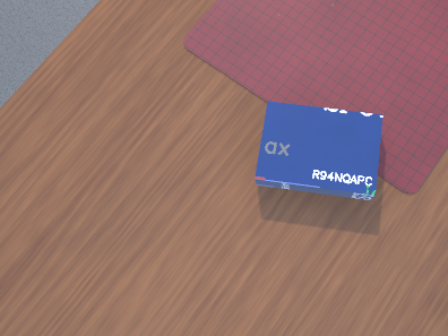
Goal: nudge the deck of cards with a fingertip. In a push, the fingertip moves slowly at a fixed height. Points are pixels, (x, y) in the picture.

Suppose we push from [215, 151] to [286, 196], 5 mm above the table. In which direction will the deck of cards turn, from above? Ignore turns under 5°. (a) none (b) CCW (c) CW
b

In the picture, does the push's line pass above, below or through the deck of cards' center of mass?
Below it

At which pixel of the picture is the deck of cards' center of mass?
[319, 150]

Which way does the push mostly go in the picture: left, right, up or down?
right
